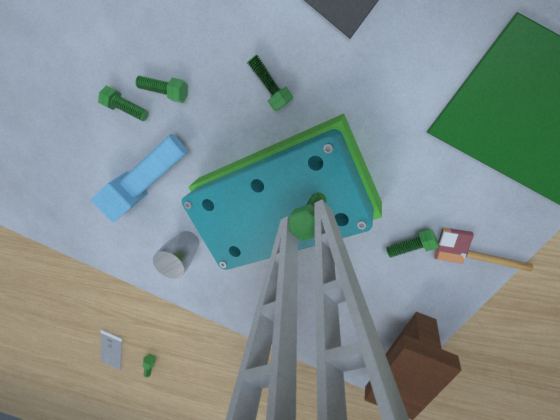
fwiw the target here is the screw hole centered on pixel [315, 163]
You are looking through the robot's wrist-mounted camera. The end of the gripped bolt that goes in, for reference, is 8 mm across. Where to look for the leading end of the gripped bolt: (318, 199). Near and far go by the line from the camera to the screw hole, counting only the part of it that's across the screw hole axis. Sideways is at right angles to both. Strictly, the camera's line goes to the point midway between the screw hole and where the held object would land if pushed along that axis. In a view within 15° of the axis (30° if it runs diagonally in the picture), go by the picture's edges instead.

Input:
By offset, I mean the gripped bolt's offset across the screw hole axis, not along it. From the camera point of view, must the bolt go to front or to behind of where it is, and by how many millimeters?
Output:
To front, 8 mm
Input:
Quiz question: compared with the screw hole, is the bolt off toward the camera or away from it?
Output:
Away from it
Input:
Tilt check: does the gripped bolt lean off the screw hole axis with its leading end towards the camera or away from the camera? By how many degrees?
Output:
1.4 degrees away
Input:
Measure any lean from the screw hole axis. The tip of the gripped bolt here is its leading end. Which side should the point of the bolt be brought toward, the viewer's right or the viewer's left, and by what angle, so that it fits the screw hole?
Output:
The viewer's left, 2.1°
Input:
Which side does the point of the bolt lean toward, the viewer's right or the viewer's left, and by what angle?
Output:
The viewer's right, 2.1°
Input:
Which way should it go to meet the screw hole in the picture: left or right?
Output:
Left
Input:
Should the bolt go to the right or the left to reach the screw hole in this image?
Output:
The left
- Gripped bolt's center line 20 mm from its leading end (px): (309, 216)
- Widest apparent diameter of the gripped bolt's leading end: 16 px
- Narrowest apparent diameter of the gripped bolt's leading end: 14 px
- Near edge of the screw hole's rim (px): (318, 156)
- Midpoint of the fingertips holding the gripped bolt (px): (305, 215)
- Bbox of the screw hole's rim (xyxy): [307, 155, 323, 170]
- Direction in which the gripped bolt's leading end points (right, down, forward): [0.31, -0.39, 0.87]
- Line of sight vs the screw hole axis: 21.2 degrees
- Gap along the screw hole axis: 20 mm
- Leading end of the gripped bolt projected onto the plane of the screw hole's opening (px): (325, 184)
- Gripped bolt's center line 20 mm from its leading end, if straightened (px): (310, 217)
